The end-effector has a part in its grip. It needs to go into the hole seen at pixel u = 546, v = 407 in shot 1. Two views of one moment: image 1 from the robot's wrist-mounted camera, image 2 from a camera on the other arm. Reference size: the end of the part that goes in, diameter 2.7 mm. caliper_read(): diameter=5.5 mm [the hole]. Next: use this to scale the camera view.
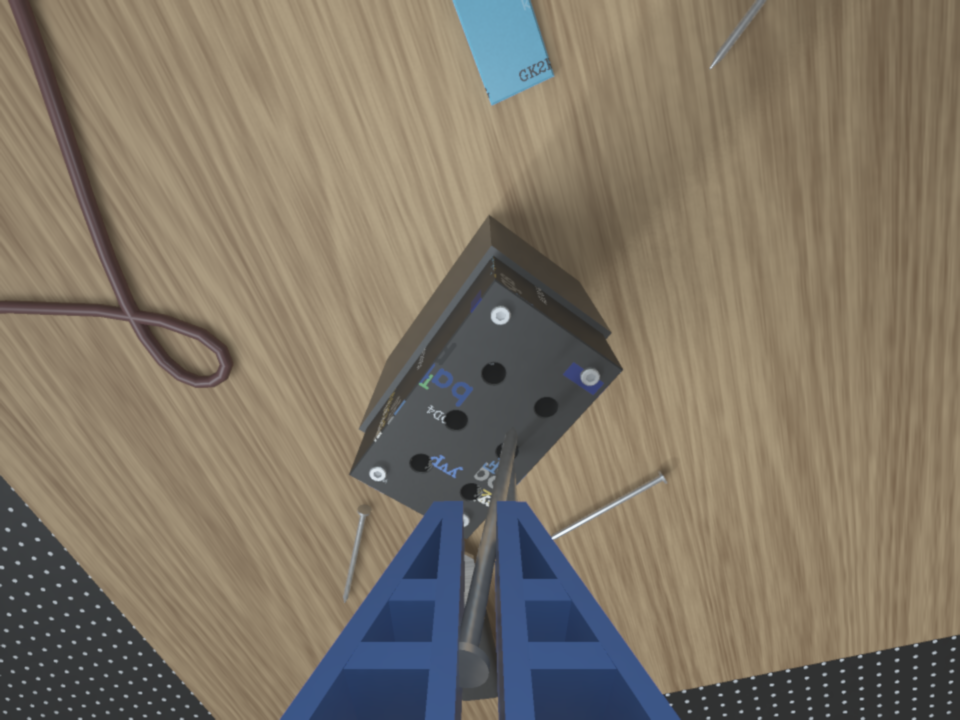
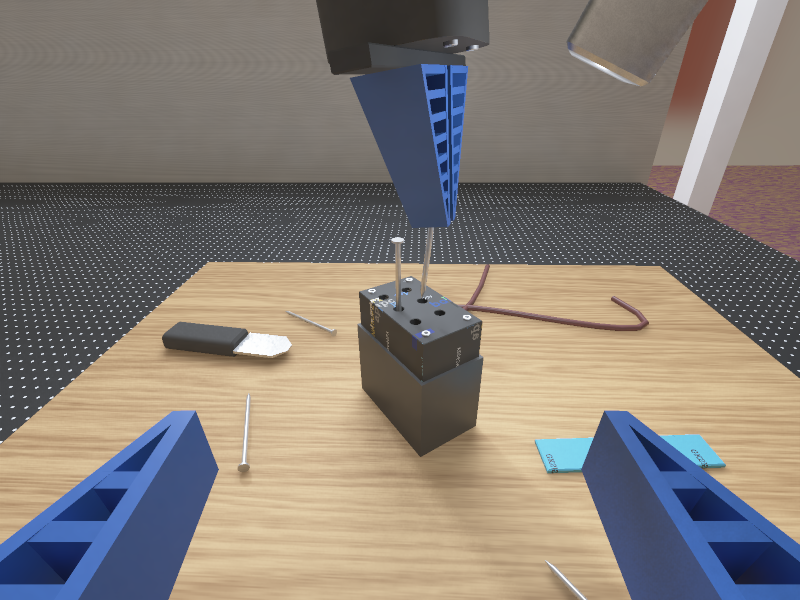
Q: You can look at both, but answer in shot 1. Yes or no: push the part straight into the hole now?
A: No. Swing the part's tail end 8.1° to the right and 5.2° away from the viewer, pivoting on its tip. Shift the part 8.1 mm to the right and 1.9 mm away from the viewer. Then slide it straight in.
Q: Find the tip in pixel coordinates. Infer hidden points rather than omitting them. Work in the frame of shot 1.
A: (513, 427)
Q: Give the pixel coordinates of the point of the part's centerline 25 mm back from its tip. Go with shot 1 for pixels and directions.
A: (498, 496)
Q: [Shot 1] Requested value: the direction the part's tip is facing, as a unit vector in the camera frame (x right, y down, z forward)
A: [0.16, -0.35, 0.92]
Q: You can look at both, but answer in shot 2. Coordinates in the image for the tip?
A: (421, 297)
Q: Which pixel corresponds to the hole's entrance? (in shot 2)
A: (415, 321)
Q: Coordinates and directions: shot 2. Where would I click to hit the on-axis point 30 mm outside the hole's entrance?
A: (415, 266)
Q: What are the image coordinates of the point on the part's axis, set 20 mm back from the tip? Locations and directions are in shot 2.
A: (426, 259)
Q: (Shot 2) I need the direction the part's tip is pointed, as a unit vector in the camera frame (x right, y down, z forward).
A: [-0.10, 0.92, 0.38]
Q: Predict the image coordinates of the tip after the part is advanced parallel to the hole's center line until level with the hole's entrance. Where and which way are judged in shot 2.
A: (421, 313)
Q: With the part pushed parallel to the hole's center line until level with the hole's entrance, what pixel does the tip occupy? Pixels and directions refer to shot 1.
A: (511, 406)
